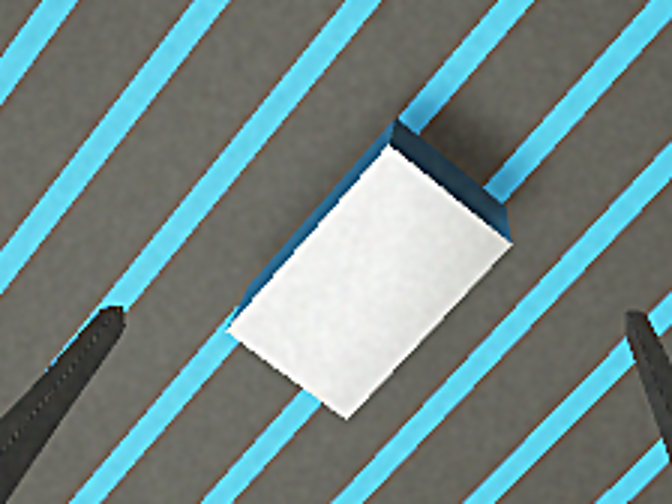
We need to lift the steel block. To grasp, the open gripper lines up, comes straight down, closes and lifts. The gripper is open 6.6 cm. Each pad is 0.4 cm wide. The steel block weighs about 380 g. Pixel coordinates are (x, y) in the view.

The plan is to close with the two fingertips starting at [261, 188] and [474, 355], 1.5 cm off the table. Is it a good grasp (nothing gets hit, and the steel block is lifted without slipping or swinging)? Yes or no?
Yes
